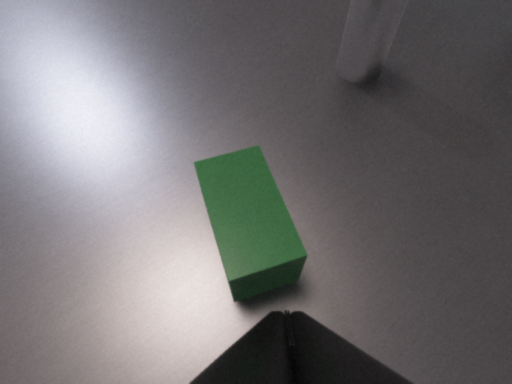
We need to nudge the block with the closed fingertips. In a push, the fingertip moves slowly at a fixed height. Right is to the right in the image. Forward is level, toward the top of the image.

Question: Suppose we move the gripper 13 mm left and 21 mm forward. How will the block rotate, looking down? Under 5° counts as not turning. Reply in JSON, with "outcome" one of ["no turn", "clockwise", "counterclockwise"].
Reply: {"outcome": "clockwise"}

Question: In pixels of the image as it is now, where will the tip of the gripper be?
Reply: [249, 271]

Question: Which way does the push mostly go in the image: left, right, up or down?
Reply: up

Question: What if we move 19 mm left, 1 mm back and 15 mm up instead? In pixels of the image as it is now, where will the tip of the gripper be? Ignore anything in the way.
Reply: [227, 325]

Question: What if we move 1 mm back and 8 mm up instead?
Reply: [288, 330]
